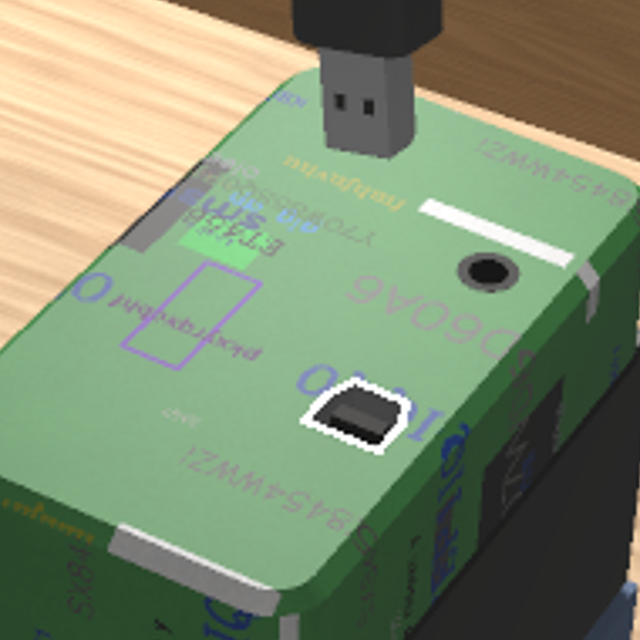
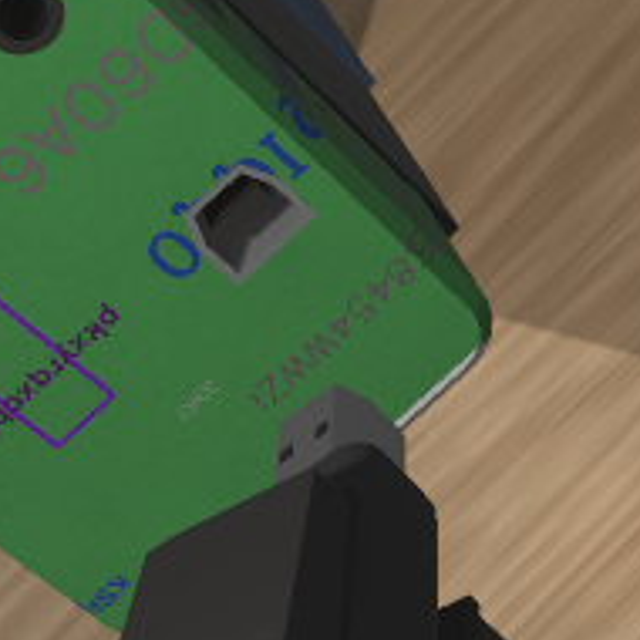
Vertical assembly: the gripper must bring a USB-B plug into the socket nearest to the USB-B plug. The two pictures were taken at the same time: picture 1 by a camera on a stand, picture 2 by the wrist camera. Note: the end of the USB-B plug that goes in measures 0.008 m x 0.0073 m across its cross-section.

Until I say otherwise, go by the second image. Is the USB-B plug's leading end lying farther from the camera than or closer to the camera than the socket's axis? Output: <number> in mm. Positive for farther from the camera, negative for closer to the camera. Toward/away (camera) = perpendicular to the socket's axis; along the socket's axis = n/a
+0.1
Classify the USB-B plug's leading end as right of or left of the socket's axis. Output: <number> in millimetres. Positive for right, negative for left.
-0.2
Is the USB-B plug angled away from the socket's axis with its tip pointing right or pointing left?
right
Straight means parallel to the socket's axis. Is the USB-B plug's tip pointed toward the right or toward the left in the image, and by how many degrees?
Toward the right, 15°
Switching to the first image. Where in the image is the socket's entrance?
(361, 413)
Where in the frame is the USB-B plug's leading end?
(375, 142)
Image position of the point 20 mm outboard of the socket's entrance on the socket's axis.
(369, 276)
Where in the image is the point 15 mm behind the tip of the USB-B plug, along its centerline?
(367, 9)
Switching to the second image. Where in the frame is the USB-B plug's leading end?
(337, 431)
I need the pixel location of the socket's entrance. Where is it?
(244, 219)
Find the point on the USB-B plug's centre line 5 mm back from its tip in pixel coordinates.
(335, 467)
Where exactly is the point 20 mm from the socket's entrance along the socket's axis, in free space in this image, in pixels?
(289, 319)
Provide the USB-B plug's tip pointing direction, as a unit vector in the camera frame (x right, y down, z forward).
[-0.05, -0.39, 0.92]
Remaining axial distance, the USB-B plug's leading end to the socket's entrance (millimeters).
38.2 mm
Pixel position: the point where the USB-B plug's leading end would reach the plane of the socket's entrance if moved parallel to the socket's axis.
(243, 221)
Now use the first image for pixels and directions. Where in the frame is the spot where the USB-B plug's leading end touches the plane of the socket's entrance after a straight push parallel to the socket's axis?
(359, 413)
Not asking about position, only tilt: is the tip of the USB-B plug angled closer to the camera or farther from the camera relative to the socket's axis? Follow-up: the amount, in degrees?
closer, 14°
